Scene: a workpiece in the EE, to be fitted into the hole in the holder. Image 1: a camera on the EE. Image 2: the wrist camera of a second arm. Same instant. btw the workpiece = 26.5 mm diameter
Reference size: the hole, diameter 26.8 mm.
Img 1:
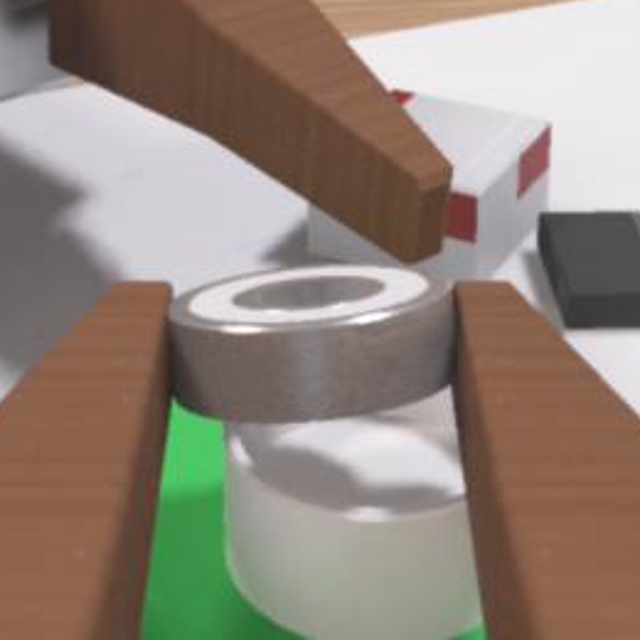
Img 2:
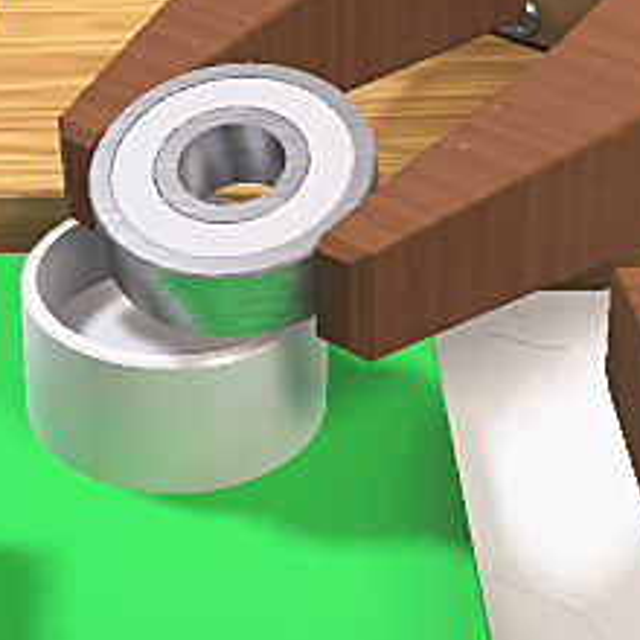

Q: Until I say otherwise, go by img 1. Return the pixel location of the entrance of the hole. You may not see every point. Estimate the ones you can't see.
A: (377, 420)
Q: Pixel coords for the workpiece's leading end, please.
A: (316, 381)
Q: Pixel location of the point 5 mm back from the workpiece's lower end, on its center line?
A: (311, 328)
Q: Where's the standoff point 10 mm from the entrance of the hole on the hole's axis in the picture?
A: (378, 330)
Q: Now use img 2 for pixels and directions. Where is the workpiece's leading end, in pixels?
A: (242, 223)
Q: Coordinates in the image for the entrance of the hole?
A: (175, 272)
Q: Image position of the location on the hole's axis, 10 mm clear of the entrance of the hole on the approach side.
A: (174, 182)
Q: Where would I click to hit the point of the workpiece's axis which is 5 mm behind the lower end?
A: (235, 187)
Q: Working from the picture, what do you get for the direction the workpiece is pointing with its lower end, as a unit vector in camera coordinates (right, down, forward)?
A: [0.12, 0.73, 0.67]
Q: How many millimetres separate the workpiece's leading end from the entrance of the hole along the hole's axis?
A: 6 mm
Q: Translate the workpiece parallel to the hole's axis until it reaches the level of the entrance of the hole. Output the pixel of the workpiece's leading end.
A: (242, 280)
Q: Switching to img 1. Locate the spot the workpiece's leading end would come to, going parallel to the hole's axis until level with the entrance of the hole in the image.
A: (316, 439)
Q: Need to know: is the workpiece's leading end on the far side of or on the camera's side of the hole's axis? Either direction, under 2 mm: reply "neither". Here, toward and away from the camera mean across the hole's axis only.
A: camera's side
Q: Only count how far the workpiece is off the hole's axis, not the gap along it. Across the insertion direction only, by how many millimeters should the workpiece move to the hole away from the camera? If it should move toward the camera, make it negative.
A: +3 mm
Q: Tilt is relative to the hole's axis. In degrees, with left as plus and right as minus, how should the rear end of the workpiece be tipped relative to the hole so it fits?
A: -5°
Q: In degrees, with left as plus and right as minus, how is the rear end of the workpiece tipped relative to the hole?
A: +5°
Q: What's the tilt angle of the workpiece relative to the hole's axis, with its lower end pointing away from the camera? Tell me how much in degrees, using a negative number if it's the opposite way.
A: -18
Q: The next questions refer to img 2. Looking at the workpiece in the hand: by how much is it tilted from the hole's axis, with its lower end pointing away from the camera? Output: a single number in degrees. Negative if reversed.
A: +17
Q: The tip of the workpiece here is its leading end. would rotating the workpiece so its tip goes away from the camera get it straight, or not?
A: no
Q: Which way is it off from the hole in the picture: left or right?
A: Right
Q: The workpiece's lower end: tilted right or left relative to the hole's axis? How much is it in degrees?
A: right, 8°
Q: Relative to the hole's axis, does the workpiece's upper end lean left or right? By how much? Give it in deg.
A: left, 8°
